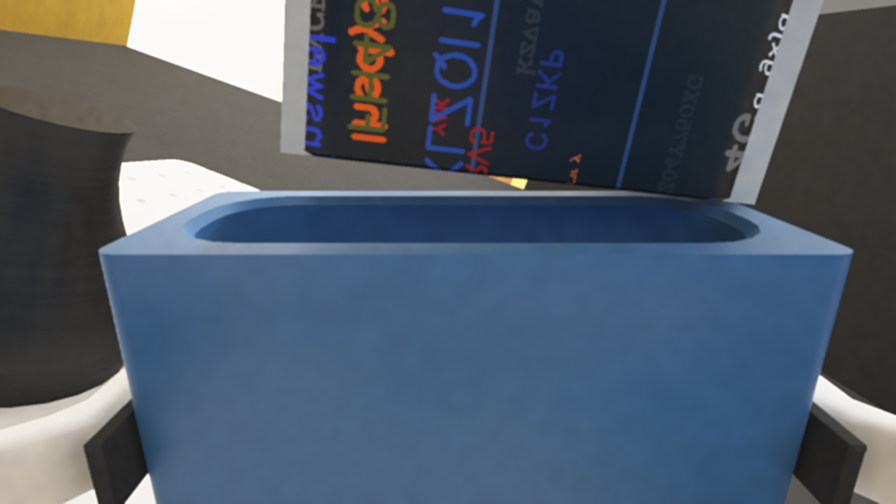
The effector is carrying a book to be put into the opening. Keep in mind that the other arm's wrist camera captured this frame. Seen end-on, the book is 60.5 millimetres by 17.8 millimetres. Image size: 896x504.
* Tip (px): [513, 167]
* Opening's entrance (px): [468, 215]
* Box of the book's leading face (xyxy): [285, 137, 730, 199]
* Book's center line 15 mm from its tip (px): [534, 50]
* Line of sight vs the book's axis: 82°
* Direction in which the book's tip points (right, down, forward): [-0.13, 0.94, 0.32]
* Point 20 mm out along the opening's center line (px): [471, 34]
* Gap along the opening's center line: 4.2 mm
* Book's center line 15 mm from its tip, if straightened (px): [519, 49]
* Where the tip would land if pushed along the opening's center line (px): [512, 198]

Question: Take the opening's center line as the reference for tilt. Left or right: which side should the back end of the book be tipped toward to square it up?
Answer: Left

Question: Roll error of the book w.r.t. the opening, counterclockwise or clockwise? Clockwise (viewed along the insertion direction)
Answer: Counterclockwise

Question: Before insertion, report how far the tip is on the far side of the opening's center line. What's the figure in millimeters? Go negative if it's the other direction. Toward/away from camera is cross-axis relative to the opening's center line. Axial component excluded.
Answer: 10.3

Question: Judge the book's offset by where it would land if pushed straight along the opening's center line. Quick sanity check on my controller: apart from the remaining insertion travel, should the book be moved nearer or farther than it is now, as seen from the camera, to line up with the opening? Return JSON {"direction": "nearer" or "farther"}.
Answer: {"direction": "nearer"}

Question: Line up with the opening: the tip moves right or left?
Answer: Left

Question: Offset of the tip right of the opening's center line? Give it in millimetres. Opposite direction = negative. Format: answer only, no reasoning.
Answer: 5.6
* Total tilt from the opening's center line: 7°
